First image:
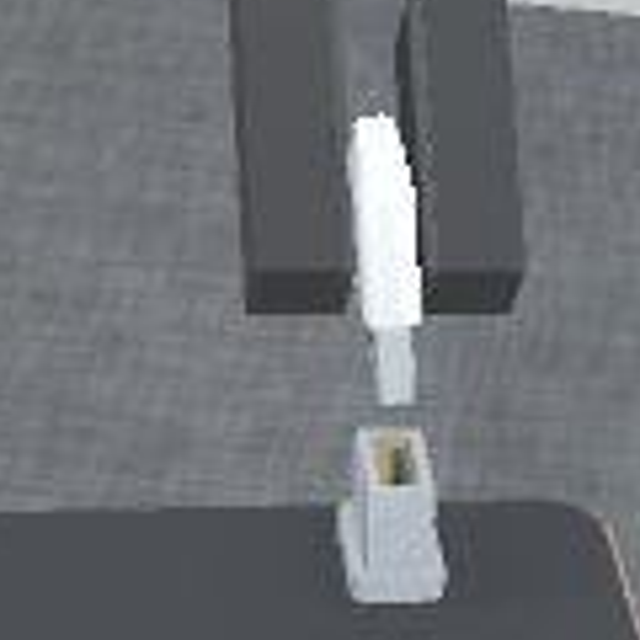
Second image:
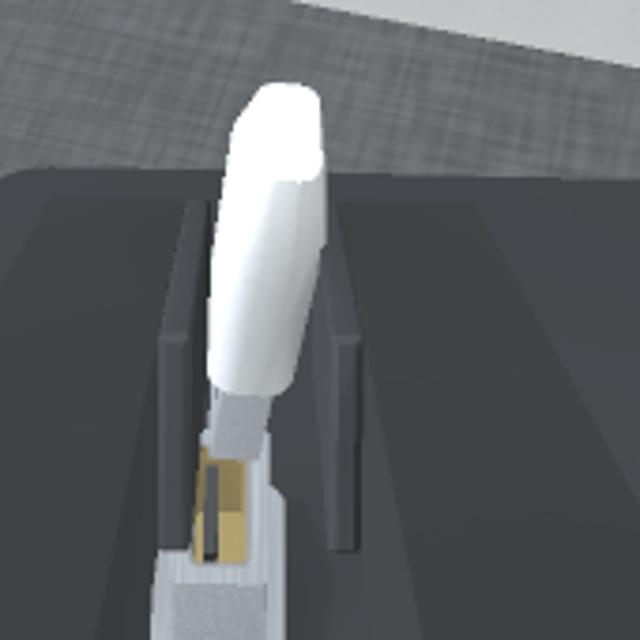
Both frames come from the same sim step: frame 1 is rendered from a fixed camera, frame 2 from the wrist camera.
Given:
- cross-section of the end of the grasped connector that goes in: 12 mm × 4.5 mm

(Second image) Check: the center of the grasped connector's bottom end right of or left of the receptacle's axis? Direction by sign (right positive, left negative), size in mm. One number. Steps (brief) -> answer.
Bottom at (234, 403), receptacle at (220, 503)
Gap along the axis ≈ 13.6 mm
Pushed straight in, it lands at (232, 484)
Its miss has a component of 11.6 px right
Scale that way ≈ 10.47 px/mm
Offset = 11.6 / 10.47 = 1.1 mm
So: +1.1
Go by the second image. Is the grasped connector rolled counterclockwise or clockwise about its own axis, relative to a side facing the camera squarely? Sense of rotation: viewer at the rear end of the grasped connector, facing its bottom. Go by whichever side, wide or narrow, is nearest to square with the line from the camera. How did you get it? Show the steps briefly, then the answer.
Across its bottom, its midline runs from (209, 401) to (259, 405)
Square to the camera, that would run from (210, 398) to (259, 408)
So it's rolled about 8° counterclockwise
So: counterclockwise
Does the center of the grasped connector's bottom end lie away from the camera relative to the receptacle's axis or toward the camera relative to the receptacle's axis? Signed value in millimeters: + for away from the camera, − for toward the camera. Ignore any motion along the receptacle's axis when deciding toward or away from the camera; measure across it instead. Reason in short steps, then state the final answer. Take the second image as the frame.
The second image: bottom at (234, 403), receptacle at (220, 503)
The first image: bottom at (393, 382), receptacle at (395, 460)
Let g be the gap along the axis, d the offset away from the second image's camera, and s the offset to the right in the second image
s ≈ 1.1 mm
In the second image it looks 8.8 mm out along the axis: 0.52 g + 0.86 d - 0.01 s = 8.8
In the first image it looks 10.4 mm out along the axis: 0.85 g - 0.52 d - 0.08 s = 10.4
Solving: g = 13.6 mm, d = 2.0 mm
So: +2.0
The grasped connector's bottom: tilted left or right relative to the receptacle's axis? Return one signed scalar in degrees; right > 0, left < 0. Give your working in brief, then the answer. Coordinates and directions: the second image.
Bottom at (234, 403)
30 mm back along its center line: (276, 191)
If it were straight, that would be at (240, 184)
The difference has a component of 36.2 px right
At about 12.72 px/mm, that's 36.2 / 12.72 = 2.8 mm
Its rear end leans asin(2.8 / 30) = 5° that way, so its bottom points left
So: -5
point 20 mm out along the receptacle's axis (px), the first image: (401, 333)
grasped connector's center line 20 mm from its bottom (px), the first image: (384, 251)
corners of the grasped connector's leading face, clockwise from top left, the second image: (211, 346), (259, 349), (258, 463), (207, 459)
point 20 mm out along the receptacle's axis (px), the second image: (222, 381)
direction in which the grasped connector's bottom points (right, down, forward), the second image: [-0.12, 0.70, 0.70]
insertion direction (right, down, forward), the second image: [-0.02, 0.72, 0.69]
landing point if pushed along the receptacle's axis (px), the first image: (389, 468)
